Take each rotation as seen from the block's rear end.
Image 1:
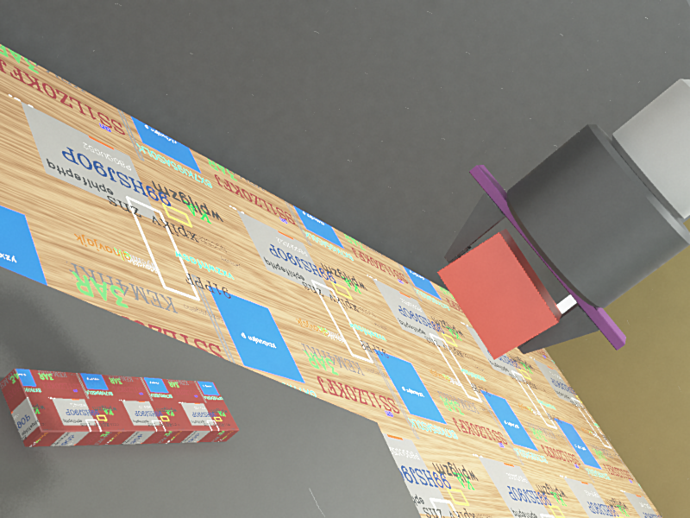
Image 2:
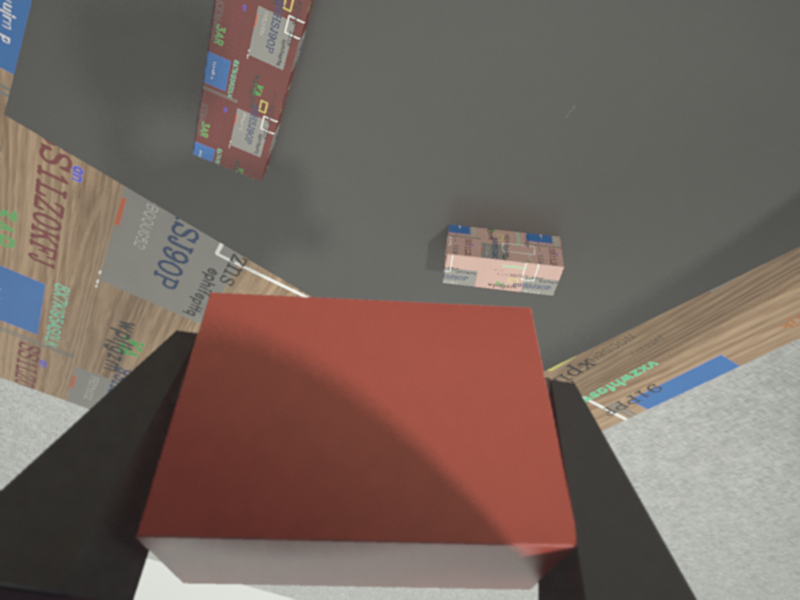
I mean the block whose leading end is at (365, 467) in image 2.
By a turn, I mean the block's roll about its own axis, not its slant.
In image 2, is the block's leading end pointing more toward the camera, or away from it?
away

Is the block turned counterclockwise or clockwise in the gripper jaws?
counterclockwise

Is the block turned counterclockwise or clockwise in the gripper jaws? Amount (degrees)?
6.2° counterclockwise
